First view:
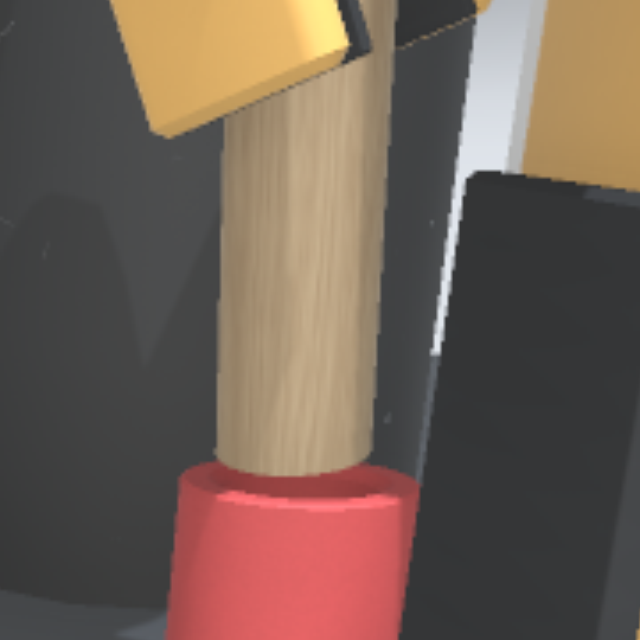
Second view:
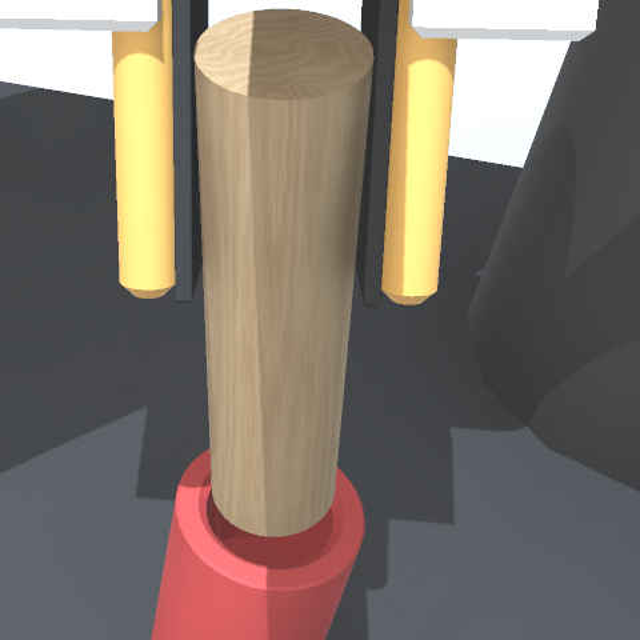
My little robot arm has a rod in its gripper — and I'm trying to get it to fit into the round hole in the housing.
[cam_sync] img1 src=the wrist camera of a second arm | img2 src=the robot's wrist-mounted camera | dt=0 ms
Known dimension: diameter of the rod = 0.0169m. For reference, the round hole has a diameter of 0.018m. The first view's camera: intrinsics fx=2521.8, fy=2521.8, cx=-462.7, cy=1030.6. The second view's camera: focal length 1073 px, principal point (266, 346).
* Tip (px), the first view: (292, 450)
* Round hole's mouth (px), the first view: (300, 480)
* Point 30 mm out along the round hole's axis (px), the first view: (331, 204)
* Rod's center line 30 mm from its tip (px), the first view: (303, 179)
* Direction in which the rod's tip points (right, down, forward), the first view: [0.11, 0.85, 0.51]
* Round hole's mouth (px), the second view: (271, 507)
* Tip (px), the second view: (273, 485)
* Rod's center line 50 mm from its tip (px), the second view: (280, 189)
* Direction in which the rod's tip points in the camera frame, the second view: [-0.01, 0.71, 0.70]
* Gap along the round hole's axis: 3.2 mm
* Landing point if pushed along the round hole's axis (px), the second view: (269, 500)
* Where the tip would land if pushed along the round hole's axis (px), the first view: (289, 478)
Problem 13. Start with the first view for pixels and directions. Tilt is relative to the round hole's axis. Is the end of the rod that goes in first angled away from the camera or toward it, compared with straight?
away
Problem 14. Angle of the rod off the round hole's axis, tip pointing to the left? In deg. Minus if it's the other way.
-4
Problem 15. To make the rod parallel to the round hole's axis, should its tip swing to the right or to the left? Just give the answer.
Left
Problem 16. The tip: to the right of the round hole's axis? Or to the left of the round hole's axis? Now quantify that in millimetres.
Left, 1.2 mm
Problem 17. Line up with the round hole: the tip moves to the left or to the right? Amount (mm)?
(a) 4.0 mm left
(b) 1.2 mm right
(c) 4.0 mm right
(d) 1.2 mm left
b
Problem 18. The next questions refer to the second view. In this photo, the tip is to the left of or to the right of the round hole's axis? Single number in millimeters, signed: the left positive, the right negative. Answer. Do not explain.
0.6
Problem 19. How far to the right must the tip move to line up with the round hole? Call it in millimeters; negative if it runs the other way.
0.6
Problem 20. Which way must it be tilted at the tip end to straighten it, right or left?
left
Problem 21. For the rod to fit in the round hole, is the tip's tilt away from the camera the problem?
Yes
